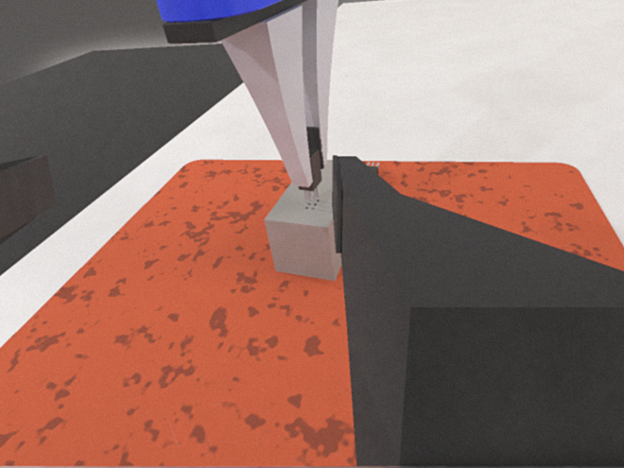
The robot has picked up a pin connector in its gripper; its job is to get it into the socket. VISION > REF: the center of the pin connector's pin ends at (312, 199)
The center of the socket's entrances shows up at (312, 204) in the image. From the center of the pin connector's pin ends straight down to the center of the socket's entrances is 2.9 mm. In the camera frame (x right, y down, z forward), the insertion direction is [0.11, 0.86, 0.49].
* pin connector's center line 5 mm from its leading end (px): (311, 191)
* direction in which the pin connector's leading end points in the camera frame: [0.08, 0.88, 0.46]
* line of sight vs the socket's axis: 56°
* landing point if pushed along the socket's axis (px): (312, 204)
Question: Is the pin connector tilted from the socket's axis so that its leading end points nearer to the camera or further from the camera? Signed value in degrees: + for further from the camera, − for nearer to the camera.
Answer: -2
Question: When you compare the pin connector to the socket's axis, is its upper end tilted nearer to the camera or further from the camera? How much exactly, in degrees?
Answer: 2° further
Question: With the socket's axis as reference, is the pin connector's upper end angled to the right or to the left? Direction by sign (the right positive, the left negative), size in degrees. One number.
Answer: 2
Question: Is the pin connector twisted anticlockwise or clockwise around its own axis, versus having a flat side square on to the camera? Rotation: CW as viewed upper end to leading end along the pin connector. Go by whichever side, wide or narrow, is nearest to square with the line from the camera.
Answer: clockwise
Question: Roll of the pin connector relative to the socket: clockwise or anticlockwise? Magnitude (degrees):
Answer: Hard to tell from this view: probably between 7° clockwise and 20° anticlockwise. A closer look or another angle would help.
